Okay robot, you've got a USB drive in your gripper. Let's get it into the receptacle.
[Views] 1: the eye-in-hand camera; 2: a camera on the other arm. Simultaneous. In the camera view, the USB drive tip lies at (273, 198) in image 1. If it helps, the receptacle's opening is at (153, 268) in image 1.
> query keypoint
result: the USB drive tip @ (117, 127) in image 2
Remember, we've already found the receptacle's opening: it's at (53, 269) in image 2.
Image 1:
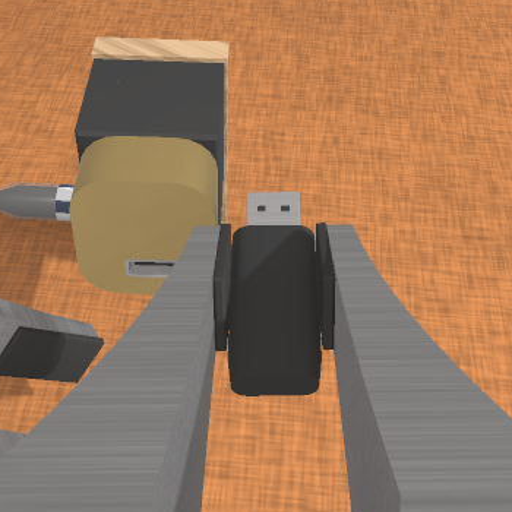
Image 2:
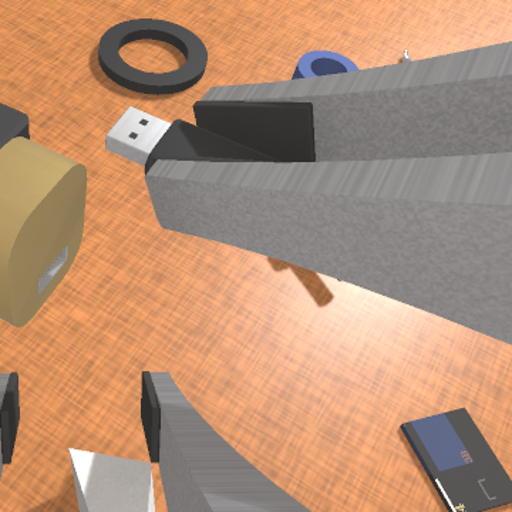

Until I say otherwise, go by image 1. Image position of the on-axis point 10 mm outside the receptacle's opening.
(149, 299)
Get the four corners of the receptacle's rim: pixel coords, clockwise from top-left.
(128, 261), (178, 262), (178, 275), (129, 274)
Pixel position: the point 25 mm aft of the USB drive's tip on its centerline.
(274, 280)
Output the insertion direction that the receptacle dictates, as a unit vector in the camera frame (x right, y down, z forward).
[-0.01, -0.67, 0.74]
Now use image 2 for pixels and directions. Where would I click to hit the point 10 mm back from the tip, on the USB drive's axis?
(153, 143)
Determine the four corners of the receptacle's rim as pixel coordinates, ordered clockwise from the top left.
(65, 248), (65, 259), (40, 291), (39, 280)
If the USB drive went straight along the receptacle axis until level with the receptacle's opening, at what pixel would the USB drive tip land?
(116, 127)
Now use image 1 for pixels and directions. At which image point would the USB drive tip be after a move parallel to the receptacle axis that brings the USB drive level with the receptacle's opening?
(273, 198)
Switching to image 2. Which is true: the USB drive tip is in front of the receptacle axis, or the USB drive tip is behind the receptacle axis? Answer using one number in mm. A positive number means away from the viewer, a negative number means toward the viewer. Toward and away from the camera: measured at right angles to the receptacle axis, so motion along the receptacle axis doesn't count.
-0.4
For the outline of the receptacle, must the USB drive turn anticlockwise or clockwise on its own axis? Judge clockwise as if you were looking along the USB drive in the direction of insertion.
Clockwise
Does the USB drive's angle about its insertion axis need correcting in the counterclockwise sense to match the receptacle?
No.
